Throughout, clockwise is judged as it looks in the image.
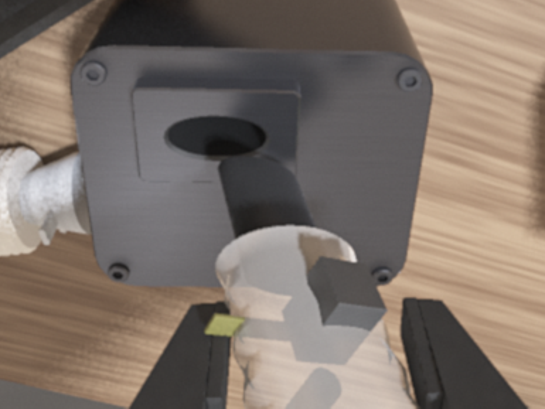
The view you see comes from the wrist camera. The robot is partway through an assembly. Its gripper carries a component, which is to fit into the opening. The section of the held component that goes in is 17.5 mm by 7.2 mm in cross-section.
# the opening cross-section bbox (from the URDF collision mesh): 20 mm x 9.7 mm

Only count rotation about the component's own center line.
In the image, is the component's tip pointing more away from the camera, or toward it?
away
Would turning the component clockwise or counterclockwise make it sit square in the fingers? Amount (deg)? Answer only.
counterclockwise, 29°
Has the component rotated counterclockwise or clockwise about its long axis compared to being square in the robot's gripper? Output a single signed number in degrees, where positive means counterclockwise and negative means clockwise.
-29
